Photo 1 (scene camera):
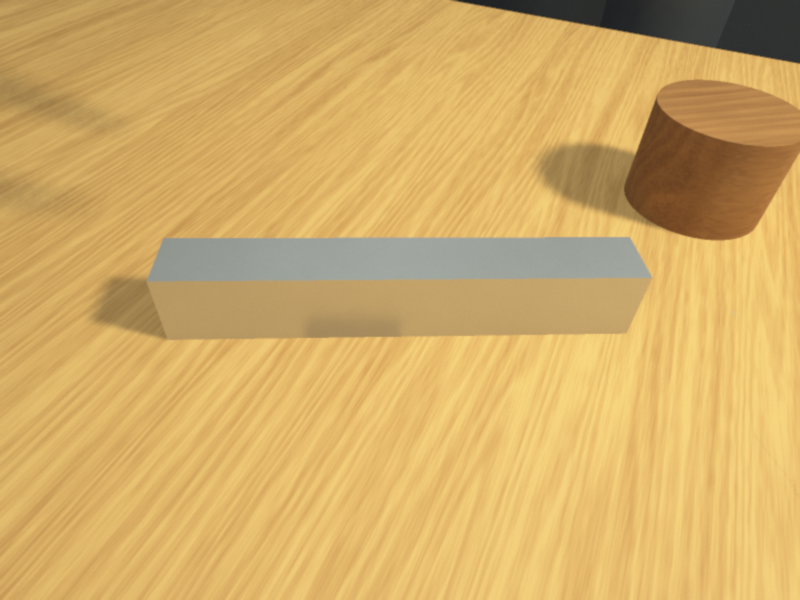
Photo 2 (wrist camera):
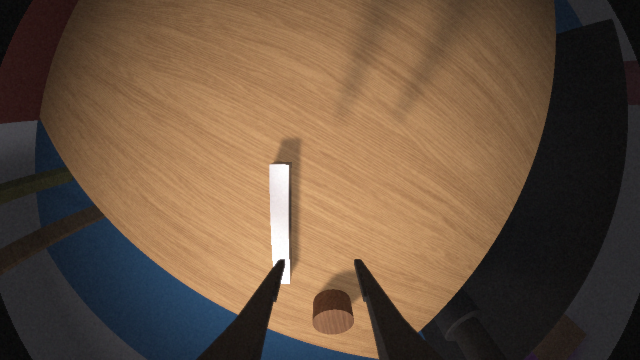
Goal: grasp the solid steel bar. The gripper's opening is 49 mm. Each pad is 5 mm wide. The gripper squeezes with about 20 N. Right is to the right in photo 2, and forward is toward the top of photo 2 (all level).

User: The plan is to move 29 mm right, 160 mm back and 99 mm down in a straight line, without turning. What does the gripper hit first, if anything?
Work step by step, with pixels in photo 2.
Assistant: Path of the gripper's tip: [319, 262] to [339, 311]
Height above the table: 100 mm to 1 mm
After 143 mm, a finger hits the wooden cylinder at [317, 314].
Answer: The wooden cylinder
